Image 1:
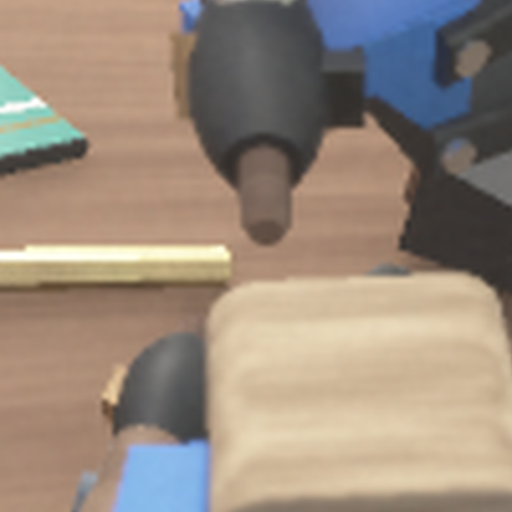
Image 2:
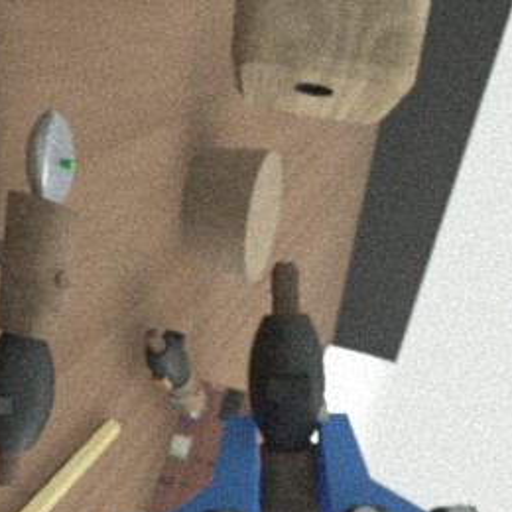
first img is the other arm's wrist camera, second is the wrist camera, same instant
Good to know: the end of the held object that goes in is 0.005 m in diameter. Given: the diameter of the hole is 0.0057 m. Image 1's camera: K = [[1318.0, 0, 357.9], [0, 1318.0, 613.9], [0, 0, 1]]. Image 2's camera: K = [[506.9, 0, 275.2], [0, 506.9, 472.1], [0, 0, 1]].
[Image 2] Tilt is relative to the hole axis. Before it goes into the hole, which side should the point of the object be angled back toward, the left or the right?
It should be angled back toward the right.

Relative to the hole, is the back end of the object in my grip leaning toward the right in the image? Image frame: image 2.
Yes

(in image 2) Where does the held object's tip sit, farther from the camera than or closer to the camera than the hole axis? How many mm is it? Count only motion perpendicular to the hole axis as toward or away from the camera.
Farther, 9.8 mm

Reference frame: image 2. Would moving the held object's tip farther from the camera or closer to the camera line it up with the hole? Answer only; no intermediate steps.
Closer

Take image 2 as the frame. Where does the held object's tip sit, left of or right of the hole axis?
Left

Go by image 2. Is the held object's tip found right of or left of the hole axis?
Left

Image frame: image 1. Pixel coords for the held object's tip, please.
(267, 233)

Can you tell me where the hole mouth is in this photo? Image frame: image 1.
(391, 385)

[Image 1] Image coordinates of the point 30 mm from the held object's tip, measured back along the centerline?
(255, 23)

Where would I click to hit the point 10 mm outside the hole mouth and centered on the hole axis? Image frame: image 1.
(381, 308)

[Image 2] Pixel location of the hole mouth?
(313, 90)

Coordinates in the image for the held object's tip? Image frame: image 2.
(285, 262)

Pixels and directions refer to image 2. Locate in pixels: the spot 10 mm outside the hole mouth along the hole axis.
(302, 173)

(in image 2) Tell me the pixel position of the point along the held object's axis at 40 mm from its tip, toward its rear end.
(288, 474)

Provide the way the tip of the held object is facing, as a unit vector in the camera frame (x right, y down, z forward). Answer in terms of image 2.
[-0.02, -0.92, -0.40]

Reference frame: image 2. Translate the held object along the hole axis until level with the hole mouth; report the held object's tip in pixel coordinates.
(304, 108)

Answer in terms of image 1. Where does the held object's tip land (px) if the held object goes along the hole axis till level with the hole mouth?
(275, 394)

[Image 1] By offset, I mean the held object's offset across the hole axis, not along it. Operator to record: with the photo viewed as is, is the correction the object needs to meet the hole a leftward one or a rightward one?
Rightward

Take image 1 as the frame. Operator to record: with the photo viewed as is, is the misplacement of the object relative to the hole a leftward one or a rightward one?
Leftward
